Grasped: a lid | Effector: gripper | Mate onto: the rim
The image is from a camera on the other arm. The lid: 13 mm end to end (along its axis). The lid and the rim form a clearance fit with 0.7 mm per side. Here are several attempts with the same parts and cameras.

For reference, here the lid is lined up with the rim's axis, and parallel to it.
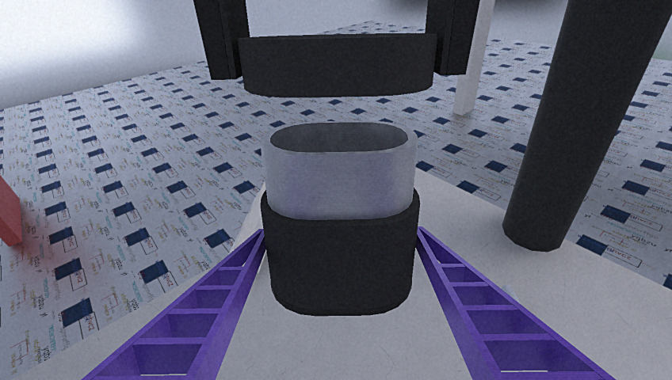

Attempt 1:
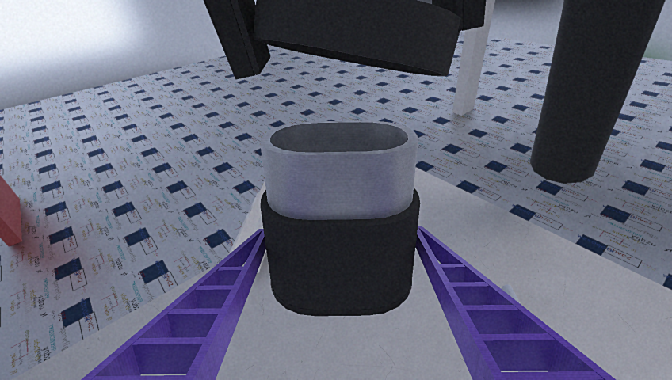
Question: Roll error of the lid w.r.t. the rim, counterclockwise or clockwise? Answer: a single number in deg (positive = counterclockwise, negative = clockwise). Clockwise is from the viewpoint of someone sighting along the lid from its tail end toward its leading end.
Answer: 1
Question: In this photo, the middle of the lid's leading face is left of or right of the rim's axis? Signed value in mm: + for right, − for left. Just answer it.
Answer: 3.8
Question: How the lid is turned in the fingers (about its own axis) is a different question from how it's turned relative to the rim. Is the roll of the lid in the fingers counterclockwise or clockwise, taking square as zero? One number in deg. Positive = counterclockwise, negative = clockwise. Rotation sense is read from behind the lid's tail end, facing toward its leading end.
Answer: 3
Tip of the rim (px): (338, 135)
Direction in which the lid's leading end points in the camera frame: [-0.17, 0.93, 0.32]

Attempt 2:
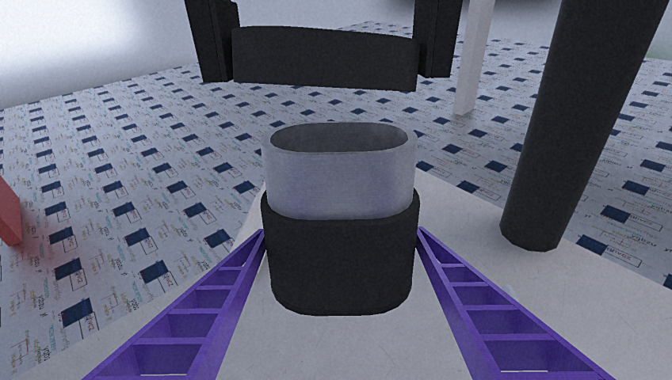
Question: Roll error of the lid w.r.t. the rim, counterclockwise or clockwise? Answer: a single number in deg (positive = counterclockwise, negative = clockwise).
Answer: 9
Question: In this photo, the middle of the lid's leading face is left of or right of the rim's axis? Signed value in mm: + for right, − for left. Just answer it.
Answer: -3.8
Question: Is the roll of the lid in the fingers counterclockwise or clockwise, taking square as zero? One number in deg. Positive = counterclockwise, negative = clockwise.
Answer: 9
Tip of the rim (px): (338, 135)
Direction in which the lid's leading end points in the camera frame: [-0.05, 0.95, 0.30]

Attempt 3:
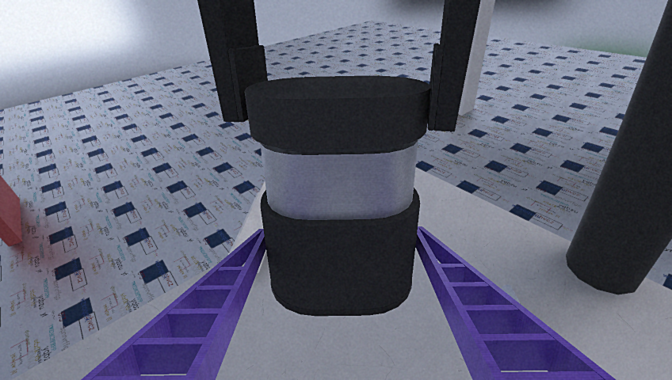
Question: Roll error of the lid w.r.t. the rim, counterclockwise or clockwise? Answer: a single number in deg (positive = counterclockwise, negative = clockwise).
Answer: 0
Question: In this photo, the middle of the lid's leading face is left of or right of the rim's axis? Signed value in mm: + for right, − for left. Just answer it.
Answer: -0.2
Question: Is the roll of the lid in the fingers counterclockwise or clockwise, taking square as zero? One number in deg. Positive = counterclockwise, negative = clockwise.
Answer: 13
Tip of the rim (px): (338, 135)
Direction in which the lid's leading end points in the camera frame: [0.02, 0.89, 0.45]

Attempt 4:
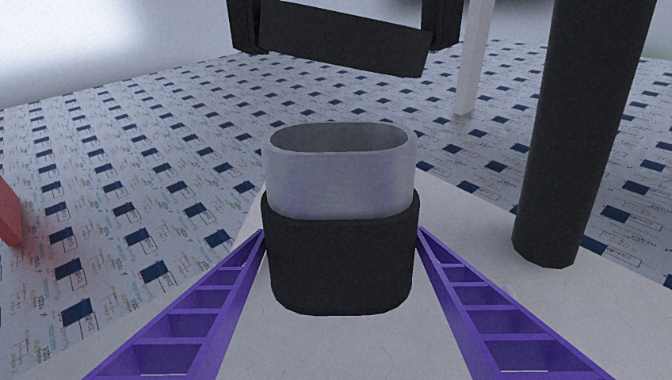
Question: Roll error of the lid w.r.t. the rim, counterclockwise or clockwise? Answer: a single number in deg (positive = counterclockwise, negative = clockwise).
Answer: 0
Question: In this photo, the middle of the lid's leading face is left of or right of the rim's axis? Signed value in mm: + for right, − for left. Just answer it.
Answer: 1.0
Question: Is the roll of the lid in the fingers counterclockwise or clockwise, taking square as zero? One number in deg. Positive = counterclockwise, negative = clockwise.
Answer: 0
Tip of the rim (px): (338, 135)
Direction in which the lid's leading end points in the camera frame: [-0.18, 0.88, 0.43]

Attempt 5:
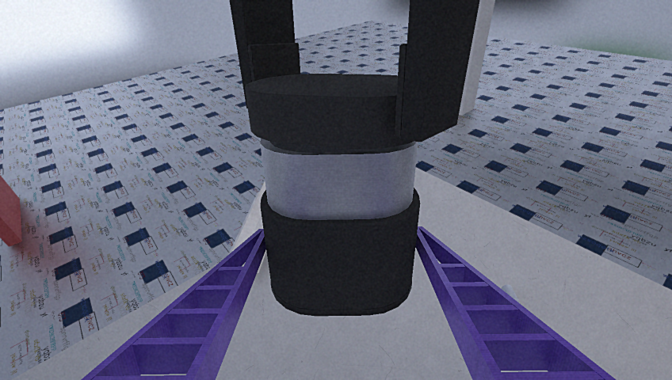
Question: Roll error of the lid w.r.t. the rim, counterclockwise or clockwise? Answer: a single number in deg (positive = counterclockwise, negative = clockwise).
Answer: -17
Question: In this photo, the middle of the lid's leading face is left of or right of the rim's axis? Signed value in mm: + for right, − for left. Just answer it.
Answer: -0.4
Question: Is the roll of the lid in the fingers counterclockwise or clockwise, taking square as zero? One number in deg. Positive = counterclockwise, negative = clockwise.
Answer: 24
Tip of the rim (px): (338, 135)
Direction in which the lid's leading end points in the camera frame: [0.02, 0.89, 0.45]

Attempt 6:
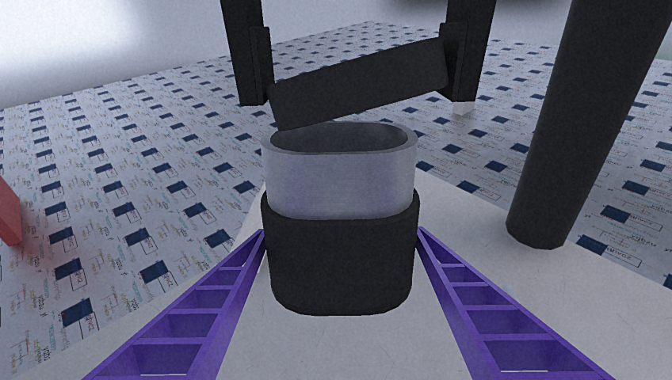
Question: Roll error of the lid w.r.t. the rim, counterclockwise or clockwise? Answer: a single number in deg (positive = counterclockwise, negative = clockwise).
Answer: 0
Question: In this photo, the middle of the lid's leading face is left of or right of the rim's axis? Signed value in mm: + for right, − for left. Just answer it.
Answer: 7.0
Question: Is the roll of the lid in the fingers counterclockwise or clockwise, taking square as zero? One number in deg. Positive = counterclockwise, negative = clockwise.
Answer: -1
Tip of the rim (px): (338, 135)
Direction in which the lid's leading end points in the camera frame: [0.26, 0.93, 0.27]

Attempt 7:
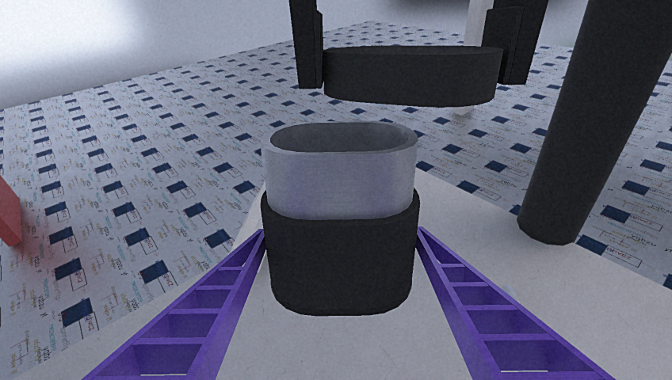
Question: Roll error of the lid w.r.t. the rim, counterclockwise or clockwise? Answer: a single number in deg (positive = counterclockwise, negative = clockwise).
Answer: -25
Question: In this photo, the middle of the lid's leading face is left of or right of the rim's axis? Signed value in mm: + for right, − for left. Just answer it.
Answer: 21.1
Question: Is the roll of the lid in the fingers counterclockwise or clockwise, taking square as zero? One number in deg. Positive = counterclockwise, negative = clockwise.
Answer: -25
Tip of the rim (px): (338, 135)
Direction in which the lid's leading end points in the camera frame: [0.02, 0.89, 0.45]
